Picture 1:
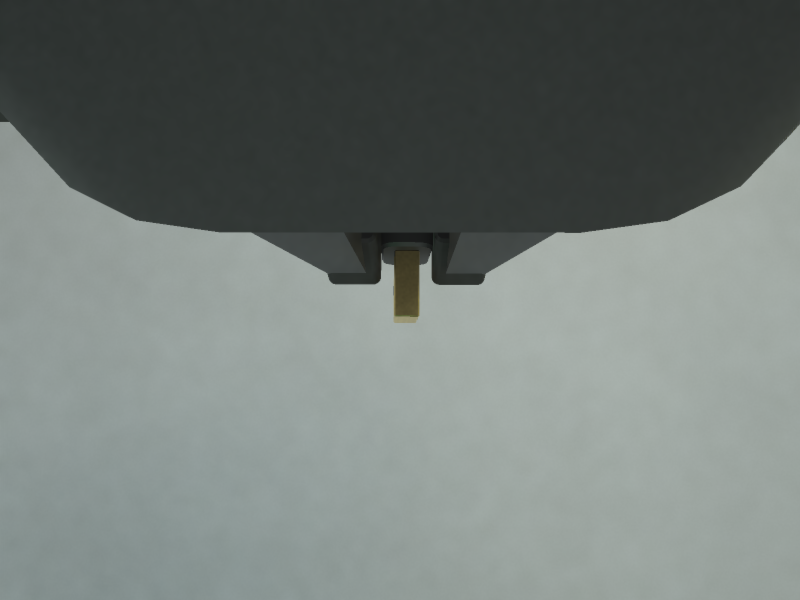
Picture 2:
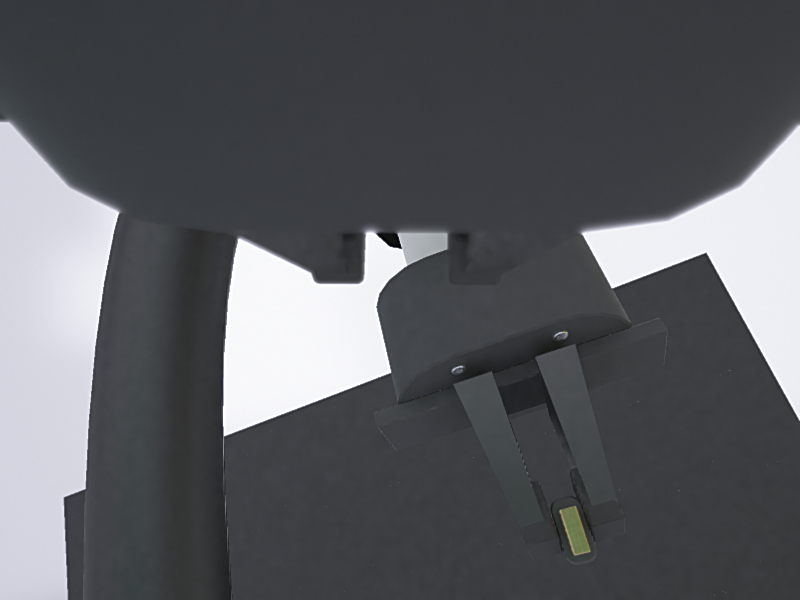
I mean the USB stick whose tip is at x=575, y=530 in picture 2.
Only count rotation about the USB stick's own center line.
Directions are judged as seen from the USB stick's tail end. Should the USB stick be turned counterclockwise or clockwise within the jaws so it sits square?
Clockwise
